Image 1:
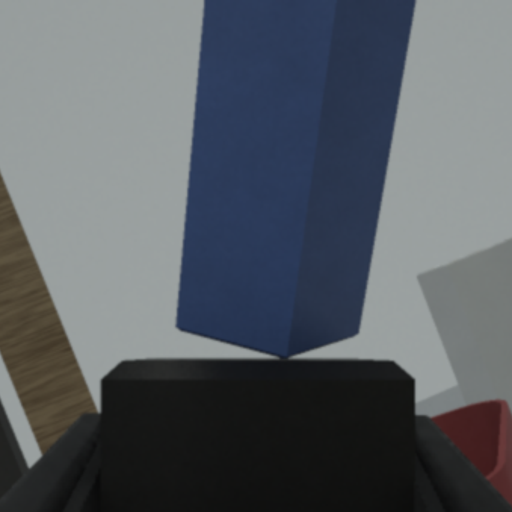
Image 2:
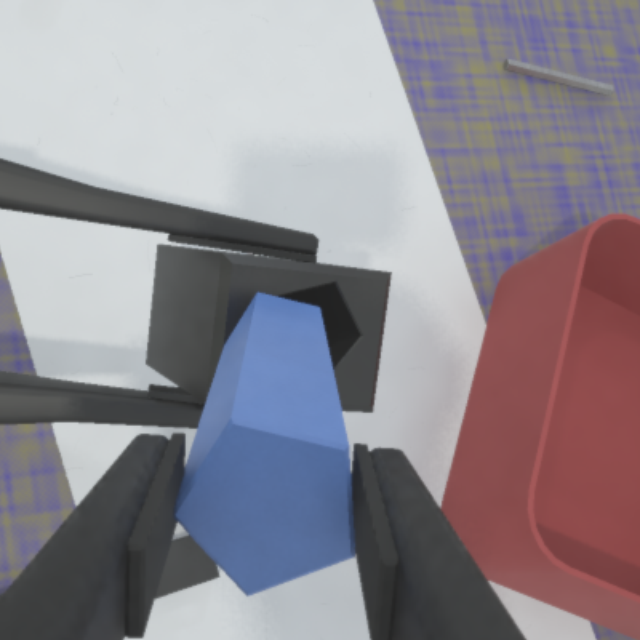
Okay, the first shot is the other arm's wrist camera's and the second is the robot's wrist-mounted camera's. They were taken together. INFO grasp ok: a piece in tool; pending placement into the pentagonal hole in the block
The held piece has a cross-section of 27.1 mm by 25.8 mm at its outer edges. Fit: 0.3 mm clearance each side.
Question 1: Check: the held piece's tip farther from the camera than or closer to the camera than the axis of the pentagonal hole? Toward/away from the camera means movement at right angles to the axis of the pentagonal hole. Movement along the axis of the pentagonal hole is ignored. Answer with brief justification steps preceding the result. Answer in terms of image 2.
Image 2: tip at (278, 341), pentagonal hole at (314, 332)
Image 1: tip at (262, 324), pentagonal hole at (242, 358)
Let g be the gap along the axis, d the offset away from image 2's camera, and s the offset downward in image 2
s ≈ 5.5 mm
In image 2 it looks -8.4 mm out along the axis: 0.42 g + 0.91 d - 0.02 s = -8.4
In image 1 it looks 5.1 mm out along the axis: 1.0 g + 0.01 d = 5.1
Solving: g = 5.2 mm, d = -11.5 mm
So: Closer

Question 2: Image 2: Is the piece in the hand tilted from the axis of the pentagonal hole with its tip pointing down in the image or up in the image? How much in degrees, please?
11° up

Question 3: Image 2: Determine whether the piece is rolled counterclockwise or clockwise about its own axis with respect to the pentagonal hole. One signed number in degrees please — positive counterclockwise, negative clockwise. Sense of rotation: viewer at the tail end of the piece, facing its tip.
-24

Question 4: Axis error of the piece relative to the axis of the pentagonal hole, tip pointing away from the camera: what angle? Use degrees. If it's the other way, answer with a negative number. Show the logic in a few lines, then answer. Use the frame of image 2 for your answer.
Tip at (278, 341)
50 mm back along its center line: (275, 389)
If it were straight, that would be at (363, 372)
The difference has a component of 69.9 px closer to the camera
At about 4.25 px/mm, that's 69.9 / 4.25 = 16.4 mm
Its tail end leans asin(16.4 / 50) = 19° that way, so its tip points farther from the camera
So: +19
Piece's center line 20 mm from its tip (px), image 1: (279, 188)
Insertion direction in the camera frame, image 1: [0.00, 1.00, 0.01]
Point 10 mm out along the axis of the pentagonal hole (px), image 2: (329, 336)
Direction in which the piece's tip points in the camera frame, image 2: [0.01, -0.24, 0.97]
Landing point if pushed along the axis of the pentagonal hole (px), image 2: (271, 338)
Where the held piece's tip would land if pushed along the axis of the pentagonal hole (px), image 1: (262, 359)

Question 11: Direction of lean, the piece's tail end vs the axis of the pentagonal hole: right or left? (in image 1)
Right

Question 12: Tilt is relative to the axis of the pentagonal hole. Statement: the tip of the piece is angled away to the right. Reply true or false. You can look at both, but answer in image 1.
false

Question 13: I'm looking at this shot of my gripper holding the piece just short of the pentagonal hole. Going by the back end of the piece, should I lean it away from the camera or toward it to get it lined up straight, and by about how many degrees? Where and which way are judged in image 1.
Away from the camera, 21°

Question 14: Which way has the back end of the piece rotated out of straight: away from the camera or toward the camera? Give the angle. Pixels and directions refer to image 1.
Toward the camera, 21°
